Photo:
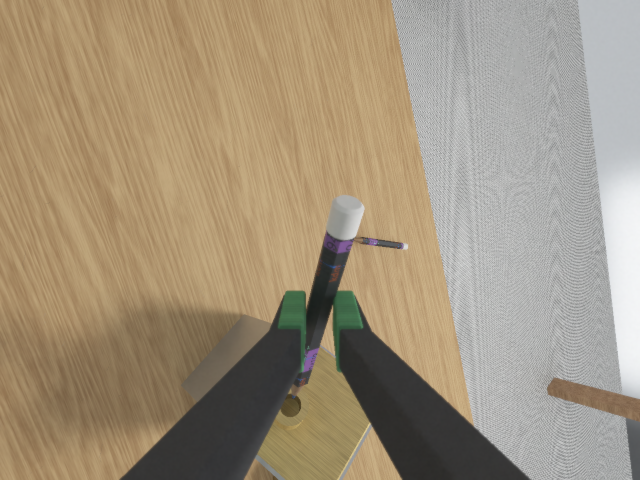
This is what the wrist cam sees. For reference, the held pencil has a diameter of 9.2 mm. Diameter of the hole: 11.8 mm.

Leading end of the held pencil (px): x=293, y=397
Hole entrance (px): x=290, y=405
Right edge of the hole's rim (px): x=301, y=405
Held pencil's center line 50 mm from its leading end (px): x=312, y=329
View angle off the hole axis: 6.0°
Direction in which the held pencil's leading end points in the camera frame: [-0.18, 0.78, 0.60]
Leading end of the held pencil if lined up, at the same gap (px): x=293, y=396
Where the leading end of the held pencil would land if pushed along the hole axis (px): x=290, y=406
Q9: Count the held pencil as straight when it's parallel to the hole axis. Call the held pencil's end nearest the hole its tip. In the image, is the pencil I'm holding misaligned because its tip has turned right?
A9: No
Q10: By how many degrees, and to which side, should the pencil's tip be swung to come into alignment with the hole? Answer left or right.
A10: 5.6 degrees, right
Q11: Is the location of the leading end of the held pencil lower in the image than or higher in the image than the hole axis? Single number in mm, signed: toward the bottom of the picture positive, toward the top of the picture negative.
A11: 0.6
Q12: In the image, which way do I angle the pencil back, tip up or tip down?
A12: Tip up
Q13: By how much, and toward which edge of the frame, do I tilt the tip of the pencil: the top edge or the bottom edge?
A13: 20.8° toward the top edge
